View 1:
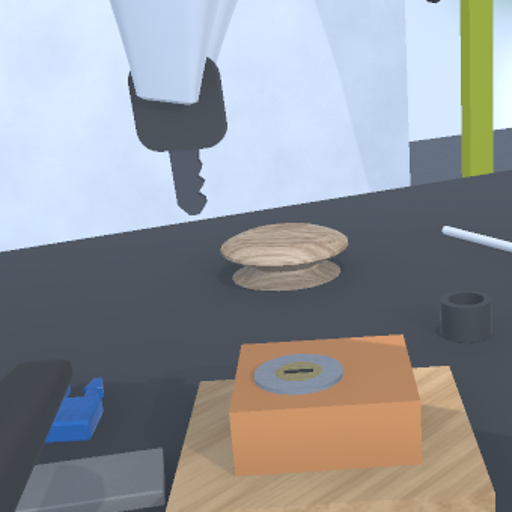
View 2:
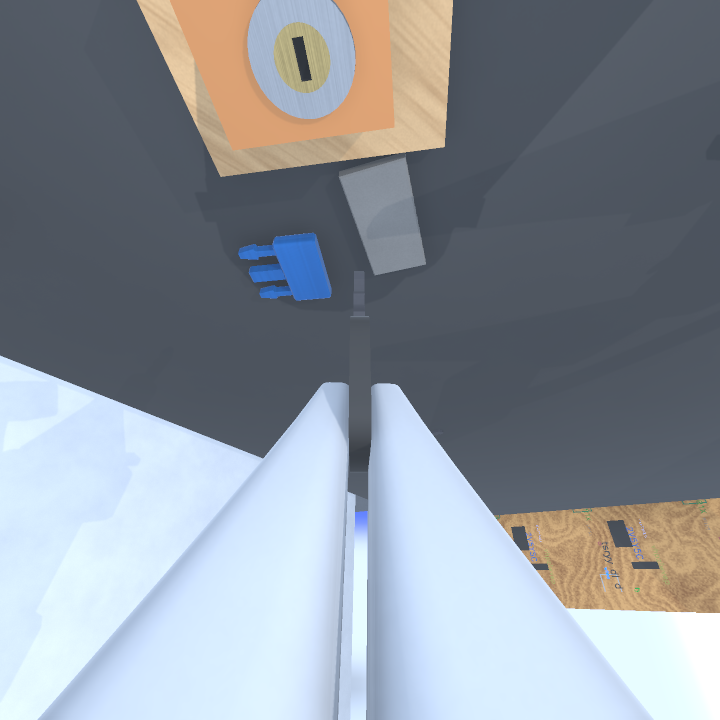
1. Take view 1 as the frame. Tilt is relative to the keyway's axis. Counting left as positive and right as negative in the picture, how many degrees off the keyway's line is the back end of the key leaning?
3°
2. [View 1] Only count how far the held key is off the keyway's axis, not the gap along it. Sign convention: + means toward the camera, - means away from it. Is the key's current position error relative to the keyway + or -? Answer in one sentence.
The error is +.
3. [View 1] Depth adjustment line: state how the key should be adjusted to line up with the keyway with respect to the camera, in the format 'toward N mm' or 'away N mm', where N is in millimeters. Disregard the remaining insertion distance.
away 10 mm
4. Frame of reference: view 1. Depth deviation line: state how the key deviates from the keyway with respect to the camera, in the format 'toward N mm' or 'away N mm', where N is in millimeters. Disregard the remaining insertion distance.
toward 10 mm
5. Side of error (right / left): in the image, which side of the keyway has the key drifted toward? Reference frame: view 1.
Left
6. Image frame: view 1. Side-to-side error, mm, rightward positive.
-26 mm
